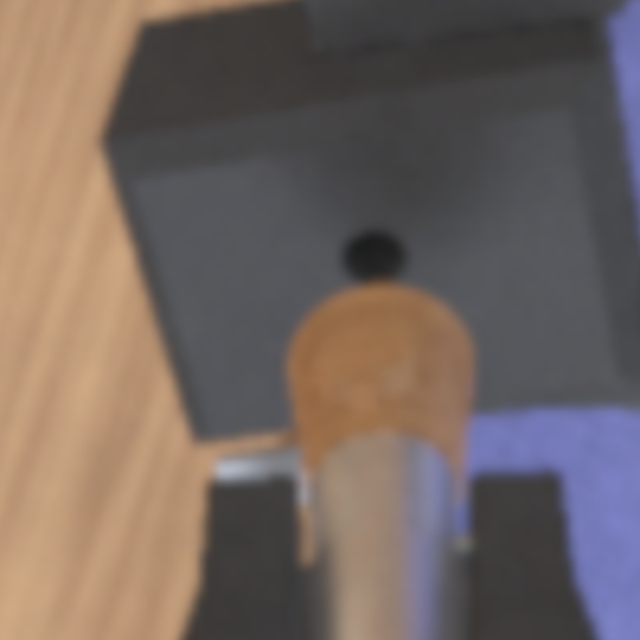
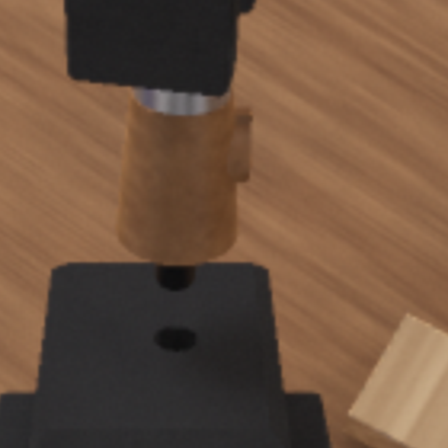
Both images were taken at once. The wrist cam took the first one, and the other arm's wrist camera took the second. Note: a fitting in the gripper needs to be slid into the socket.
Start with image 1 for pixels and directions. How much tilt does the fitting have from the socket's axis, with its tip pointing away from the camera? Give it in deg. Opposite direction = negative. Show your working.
If it were straight, the fitting would be seen about 32° from end-on
It's seen about 30° from end-on
Its back end leans 32 - 30 = 2° toward the camera, so its tip points away from the camera
So: 2

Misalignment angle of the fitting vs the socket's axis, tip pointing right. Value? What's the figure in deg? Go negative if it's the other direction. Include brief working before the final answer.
Tip at (380, 319)
30 mm back along its center line: (385, 550)
If it were straight, that would be at (349, 562)
The difference has a component of 33.8 px right
At about 15.44 px/mm, that's 33.8 / 15.44 = 2.2 mm
Its back end leans asin(2.2 / 30) = 4° that way, so its tip points left
So: -4
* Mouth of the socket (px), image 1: (374, 259)
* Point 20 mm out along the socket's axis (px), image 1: (354, 401)
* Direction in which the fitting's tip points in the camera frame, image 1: [0.01, -0.58, 0.81]
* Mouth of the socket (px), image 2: (176, 338)
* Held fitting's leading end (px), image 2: (175, 280)
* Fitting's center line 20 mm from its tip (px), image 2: (180, 123)
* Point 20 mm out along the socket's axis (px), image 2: (178, 187)
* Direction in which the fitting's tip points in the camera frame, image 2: [-0.02, 0.70, 0.71]
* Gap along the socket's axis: 8.8 mm
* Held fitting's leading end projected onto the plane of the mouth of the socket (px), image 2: (174, 343)
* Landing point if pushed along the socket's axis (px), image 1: (388, 259)

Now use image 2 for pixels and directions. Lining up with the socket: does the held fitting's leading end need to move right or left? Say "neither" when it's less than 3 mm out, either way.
neither
